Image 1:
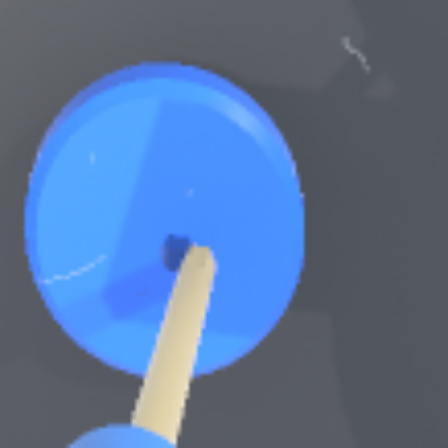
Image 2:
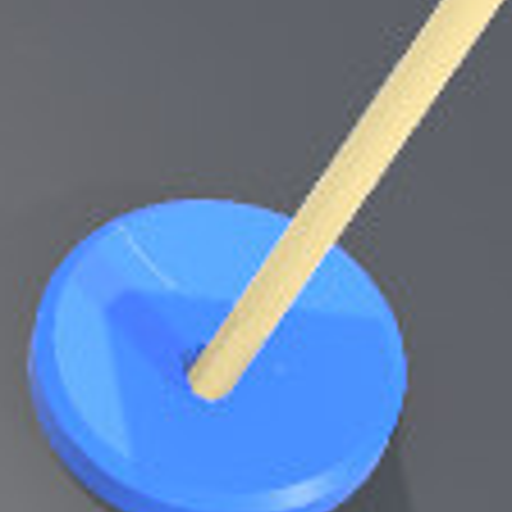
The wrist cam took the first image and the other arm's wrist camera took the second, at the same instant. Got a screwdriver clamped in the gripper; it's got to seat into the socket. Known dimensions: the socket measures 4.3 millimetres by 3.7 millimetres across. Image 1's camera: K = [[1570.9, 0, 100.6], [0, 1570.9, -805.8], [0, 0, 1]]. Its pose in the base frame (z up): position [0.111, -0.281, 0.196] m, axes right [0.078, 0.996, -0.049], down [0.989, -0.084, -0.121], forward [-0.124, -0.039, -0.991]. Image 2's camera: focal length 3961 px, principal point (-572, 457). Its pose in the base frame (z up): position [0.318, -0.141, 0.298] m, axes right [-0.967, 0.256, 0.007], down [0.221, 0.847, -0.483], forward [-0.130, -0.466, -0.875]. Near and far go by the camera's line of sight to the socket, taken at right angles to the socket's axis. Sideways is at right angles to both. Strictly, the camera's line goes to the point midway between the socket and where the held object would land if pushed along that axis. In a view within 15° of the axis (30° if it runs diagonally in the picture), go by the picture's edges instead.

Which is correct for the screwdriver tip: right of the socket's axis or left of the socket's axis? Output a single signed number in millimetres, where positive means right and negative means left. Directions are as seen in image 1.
+2.5
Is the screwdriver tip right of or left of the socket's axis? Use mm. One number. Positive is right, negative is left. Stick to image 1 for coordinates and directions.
+2.5
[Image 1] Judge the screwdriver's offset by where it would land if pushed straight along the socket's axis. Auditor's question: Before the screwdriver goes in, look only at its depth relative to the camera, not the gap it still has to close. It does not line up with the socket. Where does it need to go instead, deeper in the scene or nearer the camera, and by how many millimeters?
Nearer the camera, 0.6 mm
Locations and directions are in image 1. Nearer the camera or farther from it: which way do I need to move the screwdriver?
Nearer the camera.
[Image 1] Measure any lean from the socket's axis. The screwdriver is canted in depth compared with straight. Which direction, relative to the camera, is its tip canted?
Away from the camera
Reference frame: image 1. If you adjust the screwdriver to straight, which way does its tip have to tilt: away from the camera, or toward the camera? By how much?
Toward the camera, 15 degrees
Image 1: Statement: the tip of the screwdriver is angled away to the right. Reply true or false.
true
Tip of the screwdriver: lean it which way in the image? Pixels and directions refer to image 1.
Left
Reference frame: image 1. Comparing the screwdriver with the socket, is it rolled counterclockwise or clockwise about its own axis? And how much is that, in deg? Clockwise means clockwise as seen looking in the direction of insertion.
Can't tell exactly from this view: probably between 15° clockwise and 13° counterclockwise. A closer look or another angle would help.
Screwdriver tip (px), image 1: (199, 262)
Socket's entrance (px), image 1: (177, 253)
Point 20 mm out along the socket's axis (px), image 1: (177, 363)
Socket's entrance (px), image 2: (204, 363)
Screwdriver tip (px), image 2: (206, 386)
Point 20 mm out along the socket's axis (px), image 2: (248, 240)
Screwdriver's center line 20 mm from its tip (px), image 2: (305, 243)
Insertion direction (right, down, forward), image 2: [-0.01, 0.48, 0.88]
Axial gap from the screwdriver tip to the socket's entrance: 0.6 mm
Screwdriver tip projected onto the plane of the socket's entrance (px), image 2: (205, 389)
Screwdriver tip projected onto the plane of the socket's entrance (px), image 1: (199, 259)
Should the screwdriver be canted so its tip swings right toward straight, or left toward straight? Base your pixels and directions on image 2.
Right
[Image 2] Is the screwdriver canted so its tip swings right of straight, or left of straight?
Left
